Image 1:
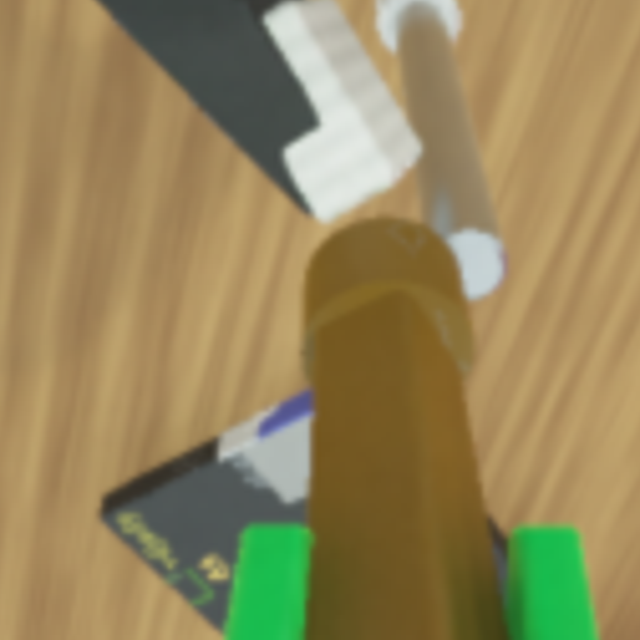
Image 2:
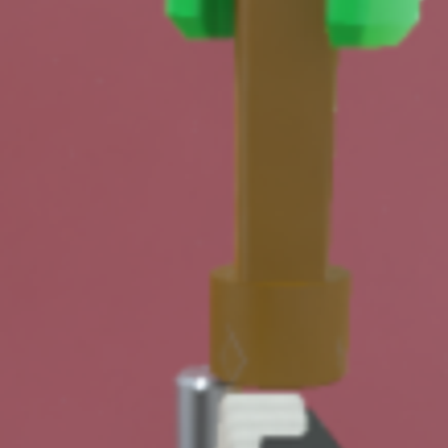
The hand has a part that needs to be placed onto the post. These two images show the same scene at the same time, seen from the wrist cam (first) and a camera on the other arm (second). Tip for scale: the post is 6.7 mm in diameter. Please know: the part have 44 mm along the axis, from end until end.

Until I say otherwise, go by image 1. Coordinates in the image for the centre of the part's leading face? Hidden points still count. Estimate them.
[383, 283]

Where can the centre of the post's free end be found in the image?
[469, 271]

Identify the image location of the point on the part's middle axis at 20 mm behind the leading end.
[395, 450]

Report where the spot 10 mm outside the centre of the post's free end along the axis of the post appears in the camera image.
[483, 343]

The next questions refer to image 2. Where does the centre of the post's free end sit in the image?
[208, 372]

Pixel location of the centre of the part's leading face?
[277, 372]

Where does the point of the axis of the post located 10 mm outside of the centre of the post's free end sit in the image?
[209, 269]

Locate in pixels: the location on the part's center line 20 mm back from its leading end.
[282, 155]

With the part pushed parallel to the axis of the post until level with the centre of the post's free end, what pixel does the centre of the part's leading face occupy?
[277, 379]

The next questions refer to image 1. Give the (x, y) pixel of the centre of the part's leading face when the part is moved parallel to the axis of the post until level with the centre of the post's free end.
[382, 279]

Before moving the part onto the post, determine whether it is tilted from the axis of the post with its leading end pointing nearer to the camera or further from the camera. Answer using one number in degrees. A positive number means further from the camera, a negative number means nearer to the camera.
0

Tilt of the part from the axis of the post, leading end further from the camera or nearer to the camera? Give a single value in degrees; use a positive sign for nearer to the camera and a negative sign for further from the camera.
0
